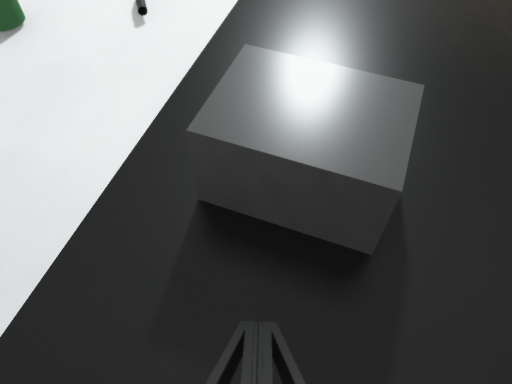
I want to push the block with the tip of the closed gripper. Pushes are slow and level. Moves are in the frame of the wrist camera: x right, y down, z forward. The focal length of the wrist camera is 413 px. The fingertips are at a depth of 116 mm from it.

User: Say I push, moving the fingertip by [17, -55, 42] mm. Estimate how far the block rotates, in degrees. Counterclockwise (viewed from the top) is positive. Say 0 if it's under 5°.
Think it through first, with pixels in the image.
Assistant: The push goes from [258, 332] to [301, 151].
In the image, it goes mostly up.
The center of mass is at [305, 145]. Projected to the push's height, it's at [309, 118].
The push's line passes through the center of mass.
Pushing up, through the center of mass, slides it with almost no turn.
Answer: 0

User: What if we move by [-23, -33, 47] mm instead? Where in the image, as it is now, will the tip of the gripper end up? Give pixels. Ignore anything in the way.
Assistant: [198, 208]

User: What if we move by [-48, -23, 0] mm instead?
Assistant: [87, 250]
